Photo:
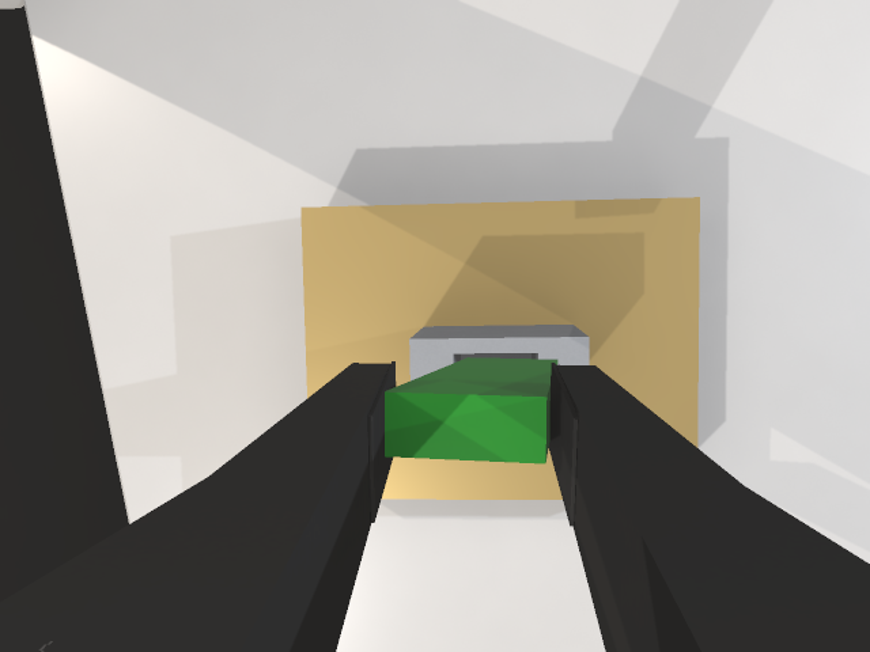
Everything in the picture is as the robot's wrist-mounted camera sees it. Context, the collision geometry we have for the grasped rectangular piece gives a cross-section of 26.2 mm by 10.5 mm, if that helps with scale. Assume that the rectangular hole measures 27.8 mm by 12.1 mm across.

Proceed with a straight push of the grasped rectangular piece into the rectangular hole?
Not yet. Tilt the grasped rectangular piece's rear end 5.6° right and 3.8° down in the image, pivoting on its tip. Move the grasped rectangular piece 4.6 mm left and 2.6 mm down in the image. Then guide it straight in.

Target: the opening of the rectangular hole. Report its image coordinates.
(495, 371)

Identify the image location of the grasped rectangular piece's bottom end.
(512, 376)

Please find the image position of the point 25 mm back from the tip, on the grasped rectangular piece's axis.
(504, 384)

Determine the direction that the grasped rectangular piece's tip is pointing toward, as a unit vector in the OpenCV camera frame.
[0.17, -0.02, 0.99]

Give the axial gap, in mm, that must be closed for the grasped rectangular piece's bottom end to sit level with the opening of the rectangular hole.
Hard to tell when looking along the axis: roughly 15 to 41 mm. A side view would settle it.

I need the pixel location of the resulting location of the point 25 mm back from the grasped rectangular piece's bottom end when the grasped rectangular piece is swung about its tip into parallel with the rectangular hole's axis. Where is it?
(514, 390)

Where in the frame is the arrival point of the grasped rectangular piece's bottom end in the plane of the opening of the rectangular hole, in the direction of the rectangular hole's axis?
(510, 363)
